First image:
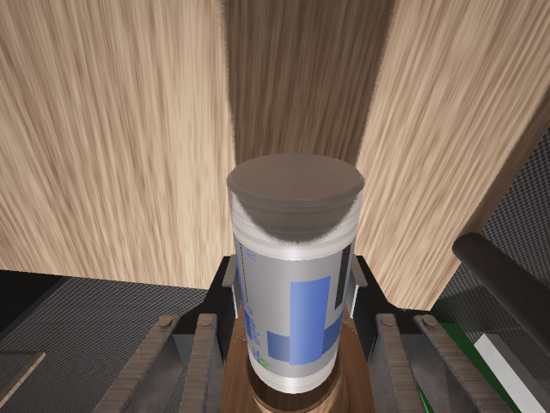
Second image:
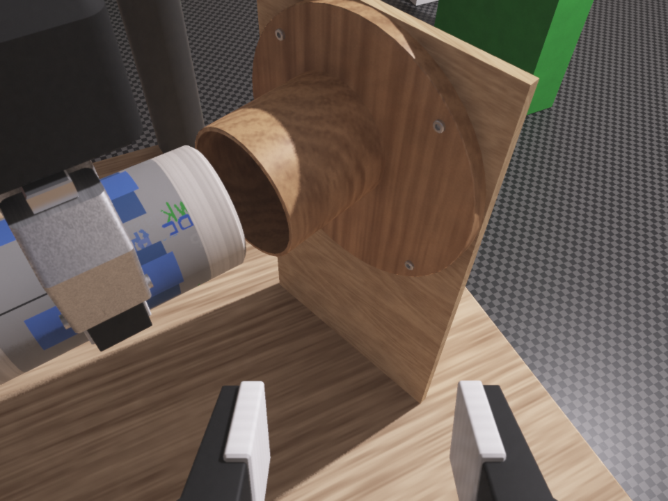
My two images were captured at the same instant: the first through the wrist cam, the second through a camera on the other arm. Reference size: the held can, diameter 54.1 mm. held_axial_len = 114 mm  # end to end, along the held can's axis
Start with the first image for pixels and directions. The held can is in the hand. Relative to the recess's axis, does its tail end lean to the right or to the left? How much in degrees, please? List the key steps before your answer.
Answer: Leading end at (292,343)
50 mm back along its center line: (293,285)
If it were straight, that would be at (274,288)
The difference has a component of 18.2 px to the right
At about 1.91 px/mm, that's 18.2 / 1.91 = 9.5 mm
Its tail end leans asin(9.5 / 50) = 11° that way, so its leading end points to the left
=> right, 11°

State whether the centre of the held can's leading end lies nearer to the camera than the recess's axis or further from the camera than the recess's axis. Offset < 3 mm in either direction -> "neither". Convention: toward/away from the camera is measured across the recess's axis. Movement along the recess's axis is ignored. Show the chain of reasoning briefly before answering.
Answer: The first image: leading end at (292,343), recess at (291,353)
The second image: leading end at (216,204), recess at (241,195)
Let g be the gap along the axis, d the offset away from the first image's camera, and s the offset to the right in the first image
s ≈ 2.0 mm
In the first image it looks 4.5 mm out along the axis: 0.51 g + 0.86 d - 0.01 s = 4.5
In the second image it looks 10.8 mm out along the axis: 0.92 g + 0.22 d + 0.33 s = 10.8
Solving: g = 11.4 mm, d = -1.5 mm
=> neither
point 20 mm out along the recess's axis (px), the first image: (285,334)
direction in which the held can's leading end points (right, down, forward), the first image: [0.01, 0.89, 0.46]
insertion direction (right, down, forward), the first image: [0.20, 0.86, 0.46]
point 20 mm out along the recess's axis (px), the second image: (203,219)
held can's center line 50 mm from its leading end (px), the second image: (100,256)
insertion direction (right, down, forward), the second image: [0.69, -0.55, 0.47]
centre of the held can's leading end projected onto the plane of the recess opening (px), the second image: (237,191)
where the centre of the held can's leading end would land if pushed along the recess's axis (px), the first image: (295,354)

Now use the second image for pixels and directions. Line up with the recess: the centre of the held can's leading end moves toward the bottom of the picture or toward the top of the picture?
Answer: down
